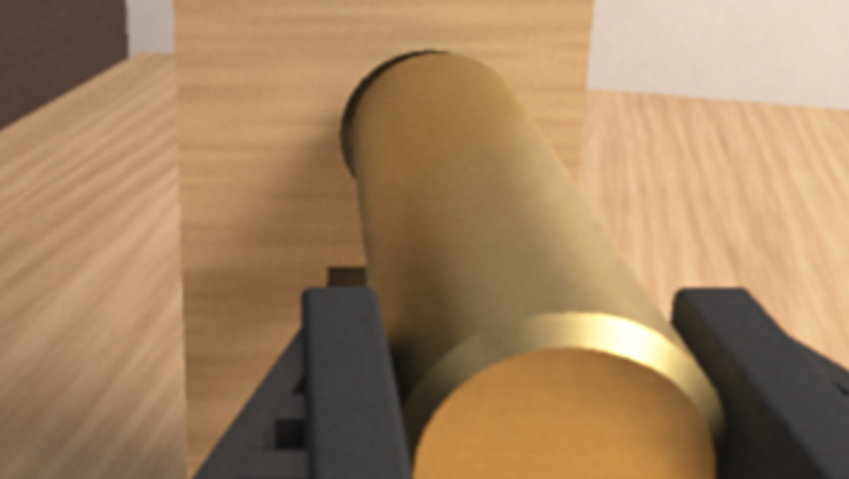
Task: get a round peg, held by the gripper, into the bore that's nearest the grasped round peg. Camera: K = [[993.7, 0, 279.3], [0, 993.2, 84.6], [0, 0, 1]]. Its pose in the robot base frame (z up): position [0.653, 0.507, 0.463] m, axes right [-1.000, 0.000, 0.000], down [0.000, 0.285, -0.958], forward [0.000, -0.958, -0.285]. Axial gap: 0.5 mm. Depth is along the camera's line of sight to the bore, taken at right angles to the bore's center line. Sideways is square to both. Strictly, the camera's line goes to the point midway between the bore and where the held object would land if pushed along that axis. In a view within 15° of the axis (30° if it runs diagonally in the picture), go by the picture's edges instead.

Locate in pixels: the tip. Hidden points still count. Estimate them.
(436,132)

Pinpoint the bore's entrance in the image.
(425,133)

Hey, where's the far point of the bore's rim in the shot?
(457,205)

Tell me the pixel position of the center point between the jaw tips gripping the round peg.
(519,358)

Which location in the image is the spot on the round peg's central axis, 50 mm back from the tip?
(485,265)

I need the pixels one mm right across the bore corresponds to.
5.8

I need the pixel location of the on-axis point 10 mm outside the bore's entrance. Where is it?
(434,153)

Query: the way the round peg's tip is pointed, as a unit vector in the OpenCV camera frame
[0.03, -0.29, 0.96]

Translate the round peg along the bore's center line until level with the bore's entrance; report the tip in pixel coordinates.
(436,131)

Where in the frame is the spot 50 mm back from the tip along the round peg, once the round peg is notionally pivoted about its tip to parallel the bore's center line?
(497,264)

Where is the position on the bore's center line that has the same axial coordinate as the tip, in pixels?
(426,134)

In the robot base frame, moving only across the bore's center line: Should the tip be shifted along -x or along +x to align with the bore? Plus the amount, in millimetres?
+x, 2 mm

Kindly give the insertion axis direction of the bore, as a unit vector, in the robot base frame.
[0.00, -1.00, 0.00]

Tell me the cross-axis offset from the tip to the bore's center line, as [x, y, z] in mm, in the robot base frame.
[1.9, 0.0, -0.3]

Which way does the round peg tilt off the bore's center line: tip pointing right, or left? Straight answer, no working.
right

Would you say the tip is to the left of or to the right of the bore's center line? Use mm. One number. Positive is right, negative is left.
2
